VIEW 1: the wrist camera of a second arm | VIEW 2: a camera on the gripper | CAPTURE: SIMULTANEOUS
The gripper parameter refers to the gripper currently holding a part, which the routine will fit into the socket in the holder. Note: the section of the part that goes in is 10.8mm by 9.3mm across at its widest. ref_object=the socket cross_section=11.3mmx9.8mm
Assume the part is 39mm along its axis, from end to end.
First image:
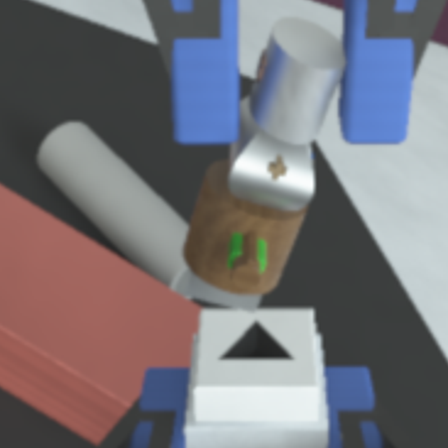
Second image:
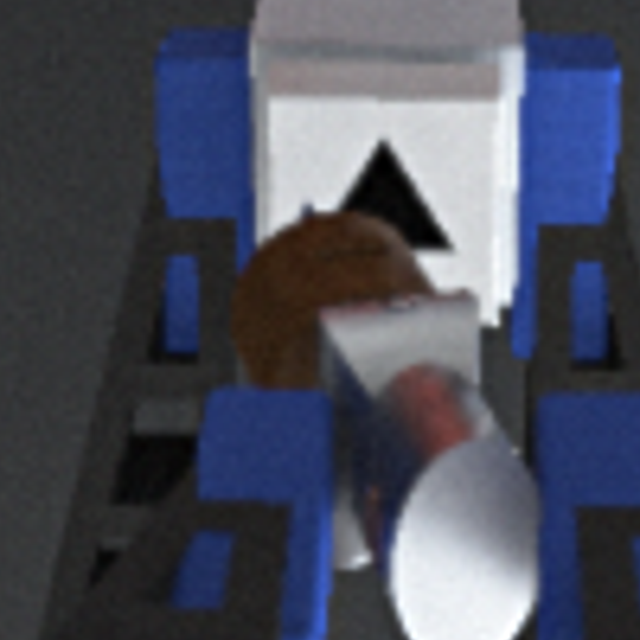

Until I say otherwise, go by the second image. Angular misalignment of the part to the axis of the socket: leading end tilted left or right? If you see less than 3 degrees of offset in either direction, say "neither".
left
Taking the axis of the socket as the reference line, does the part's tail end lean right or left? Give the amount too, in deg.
right, 18 degrees
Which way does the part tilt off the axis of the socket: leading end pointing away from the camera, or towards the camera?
away
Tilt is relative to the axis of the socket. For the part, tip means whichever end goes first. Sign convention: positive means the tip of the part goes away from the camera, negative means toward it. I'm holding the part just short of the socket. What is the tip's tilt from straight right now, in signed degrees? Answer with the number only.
2
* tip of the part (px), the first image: (219, 292)
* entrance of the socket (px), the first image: (256, 345)
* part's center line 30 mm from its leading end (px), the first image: (285, 110)
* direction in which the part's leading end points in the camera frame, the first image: [-0.31, 0.76, 0.58]
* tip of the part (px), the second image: (307, 272)
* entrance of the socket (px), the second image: (383, 213)
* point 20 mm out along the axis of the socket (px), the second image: (376, 340)
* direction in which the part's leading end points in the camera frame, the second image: [-0.31, -0.48, 0.82]
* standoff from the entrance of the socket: 1.00 cm
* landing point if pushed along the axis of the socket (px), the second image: (314, 212)
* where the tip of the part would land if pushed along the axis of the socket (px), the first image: (221, 345)
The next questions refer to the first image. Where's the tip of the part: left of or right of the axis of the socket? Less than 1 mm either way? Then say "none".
left
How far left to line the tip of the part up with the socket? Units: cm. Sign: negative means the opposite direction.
-0.55
